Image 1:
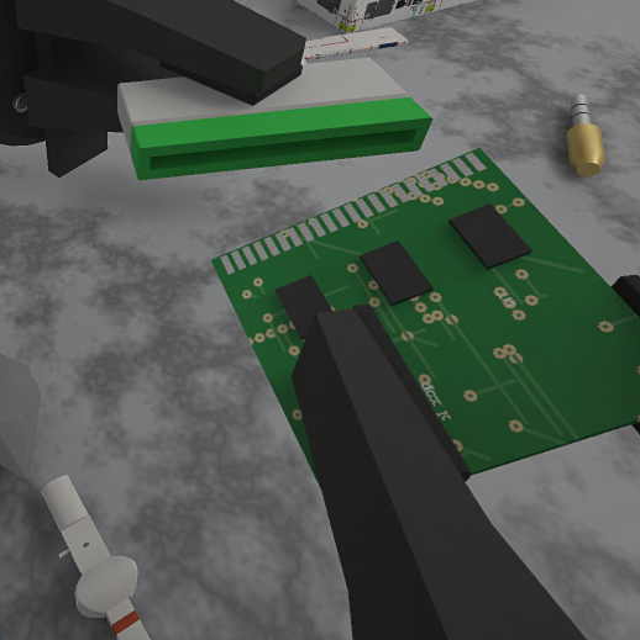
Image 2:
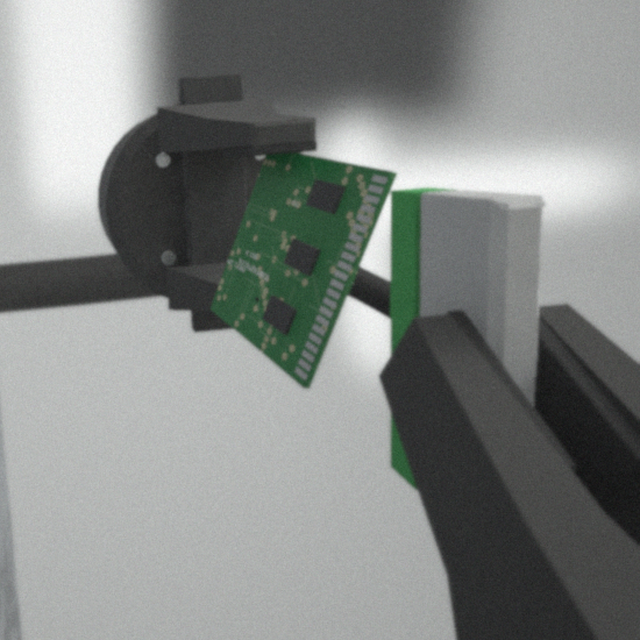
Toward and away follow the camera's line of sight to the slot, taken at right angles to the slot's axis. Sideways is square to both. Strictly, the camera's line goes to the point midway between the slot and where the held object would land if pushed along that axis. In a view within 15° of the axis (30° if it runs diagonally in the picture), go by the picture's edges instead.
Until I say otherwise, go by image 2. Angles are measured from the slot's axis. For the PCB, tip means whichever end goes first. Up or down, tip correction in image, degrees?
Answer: Up 2°
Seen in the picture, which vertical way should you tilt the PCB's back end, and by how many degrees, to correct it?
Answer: Down, 2°
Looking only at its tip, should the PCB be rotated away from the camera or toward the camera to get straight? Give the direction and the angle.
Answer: Toward the camera, 14°
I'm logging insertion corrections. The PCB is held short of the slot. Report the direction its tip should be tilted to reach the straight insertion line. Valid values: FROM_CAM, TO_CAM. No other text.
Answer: TO_CAM
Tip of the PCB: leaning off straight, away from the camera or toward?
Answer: Away
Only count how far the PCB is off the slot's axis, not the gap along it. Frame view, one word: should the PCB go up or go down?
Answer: down
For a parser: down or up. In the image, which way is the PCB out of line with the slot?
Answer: up
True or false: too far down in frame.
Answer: False
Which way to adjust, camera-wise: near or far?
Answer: Far.
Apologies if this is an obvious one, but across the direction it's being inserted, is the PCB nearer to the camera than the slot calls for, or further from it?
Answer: nearer
